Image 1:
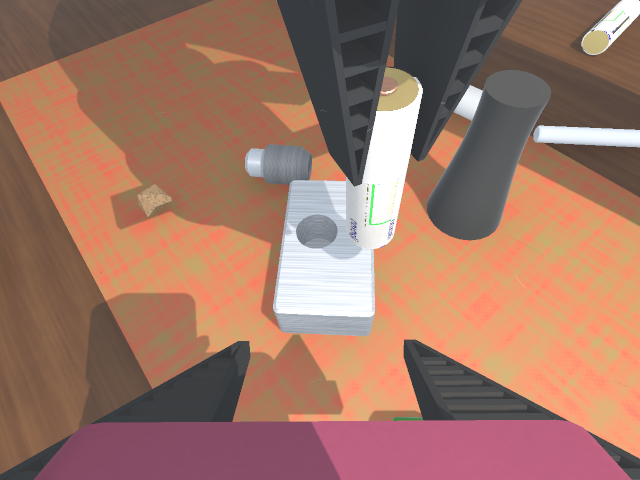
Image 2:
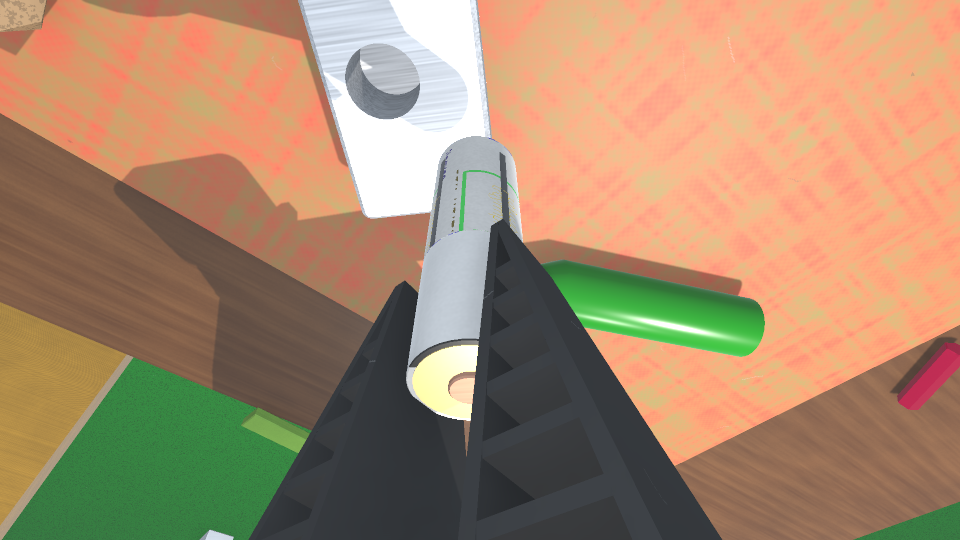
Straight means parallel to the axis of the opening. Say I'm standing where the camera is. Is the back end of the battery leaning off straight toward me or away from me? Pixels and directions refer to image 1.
Toward

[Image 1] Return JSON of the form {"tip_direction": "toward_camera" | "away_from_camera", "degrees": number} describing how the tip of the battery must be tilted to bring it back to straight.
{"tip_direction": "toward_camera", "degrees": 2}

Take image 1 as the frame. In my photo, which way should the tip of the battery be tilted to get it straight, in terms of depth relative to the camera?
Toward the camera

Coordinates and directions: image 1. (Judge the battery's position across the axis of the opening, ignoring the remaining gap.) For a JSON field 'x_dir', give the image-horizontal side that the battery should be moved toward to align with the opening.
left

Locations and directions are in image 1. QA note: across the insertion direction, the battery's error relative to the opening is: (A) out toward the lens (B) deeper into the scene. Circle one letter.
A

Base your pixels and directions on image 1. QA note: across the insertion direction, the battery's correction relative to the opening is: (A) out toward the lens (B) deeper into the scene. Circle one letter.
B
